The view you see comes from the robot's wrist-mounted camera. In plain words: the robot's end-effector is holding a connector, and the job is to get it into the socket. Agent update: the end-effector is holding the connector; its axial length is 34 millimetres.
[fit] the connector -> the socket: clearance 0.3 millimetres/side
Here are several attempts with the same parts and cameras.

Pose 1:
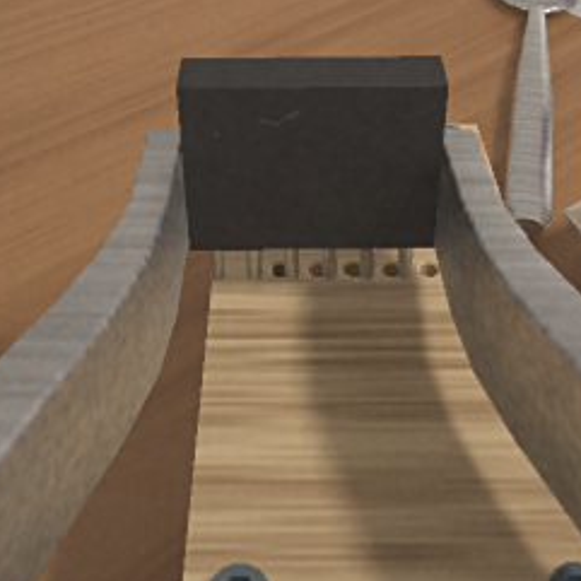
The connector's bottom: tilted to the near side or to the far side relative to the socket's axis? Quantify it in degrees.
far side, 5.5°

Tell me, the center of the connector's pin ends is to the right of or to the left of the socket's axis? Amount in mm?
left, 8 mm

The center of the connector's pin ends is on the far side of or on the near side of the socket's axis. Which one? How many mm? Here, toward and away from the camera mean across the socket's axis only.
near side, 2 mm

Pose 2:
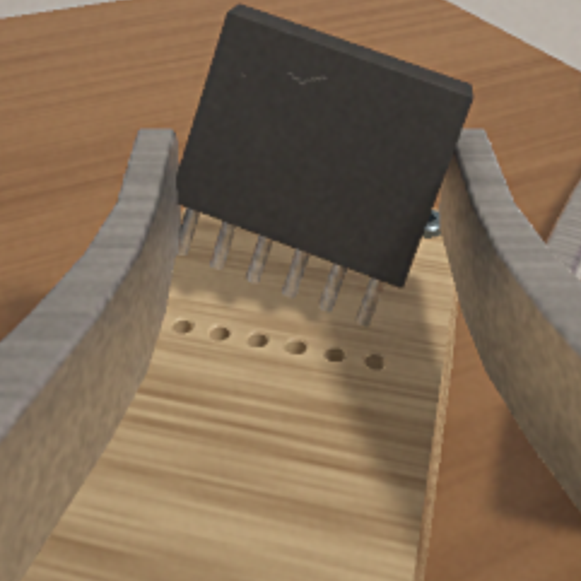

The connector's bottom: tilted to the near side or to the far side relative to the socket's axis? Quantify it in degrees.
near side, 8.1°

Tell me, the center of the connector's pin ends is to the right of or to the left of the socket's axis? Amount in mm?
left, 1 mm

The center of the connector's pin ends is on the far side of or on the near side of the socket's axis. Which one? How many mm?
far side, 5 mm

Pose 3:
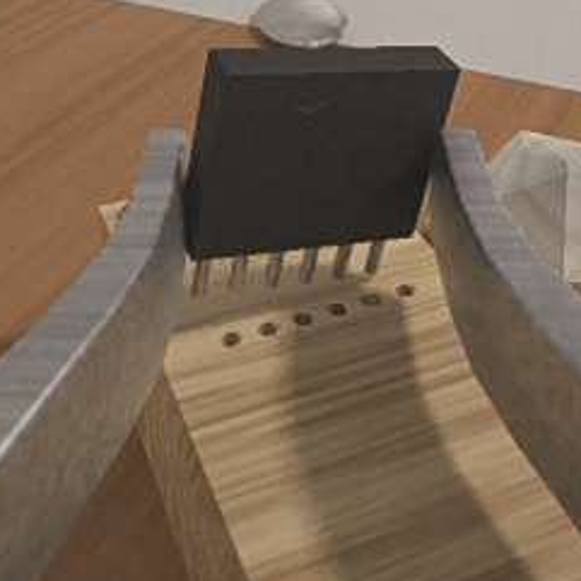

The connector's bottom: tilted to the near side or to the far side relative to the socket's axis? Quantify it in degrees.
far side, 1.2°

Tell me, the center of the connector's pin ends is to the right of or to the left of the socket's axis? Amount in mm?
left, 4 mm

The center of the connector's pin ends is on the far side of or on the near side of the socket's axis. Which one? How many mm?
far side, 2 mm

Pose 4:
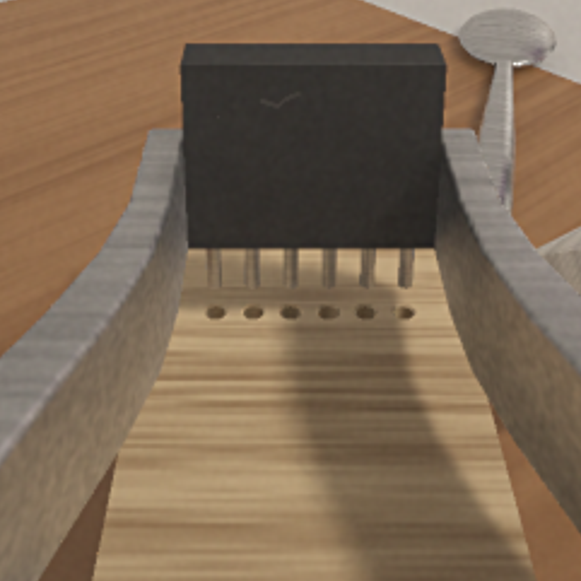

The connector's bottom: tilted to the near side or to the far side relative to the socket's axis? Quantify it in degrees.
0.0°

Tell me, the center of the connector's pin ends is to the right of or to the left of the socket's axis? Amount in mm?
0 mm

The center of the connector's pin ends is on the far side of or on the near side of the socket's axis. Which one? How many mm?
0 mm
